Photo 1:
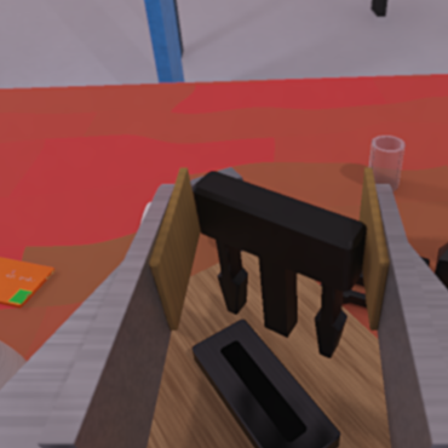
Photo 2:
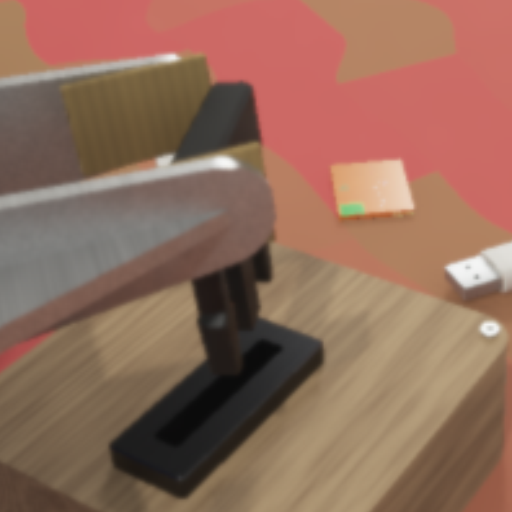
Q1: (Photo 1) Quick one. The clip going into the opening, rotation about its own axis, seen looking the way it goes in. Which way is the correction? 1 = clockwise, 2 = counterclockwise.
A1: 1

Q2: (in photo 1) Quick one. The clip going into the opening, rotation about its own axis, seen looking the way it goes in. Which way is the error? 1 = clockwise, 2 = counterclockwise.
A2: 2

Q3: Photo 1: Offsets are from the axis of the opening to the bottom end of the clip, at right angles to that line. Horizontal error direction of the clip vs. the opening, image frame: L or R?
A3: R

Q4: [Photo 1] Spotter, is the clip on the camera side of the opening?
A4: No

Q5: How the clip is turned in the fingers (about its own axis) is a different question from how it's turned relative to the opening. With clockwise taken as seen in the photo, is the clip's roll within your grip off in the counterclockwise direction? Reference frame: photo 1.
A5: No

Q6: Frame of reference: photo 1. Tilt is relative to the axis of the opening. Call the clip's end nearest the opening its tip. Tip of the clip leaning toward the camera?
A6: No

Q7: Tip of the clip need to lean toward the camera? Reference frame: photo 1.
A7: Yes
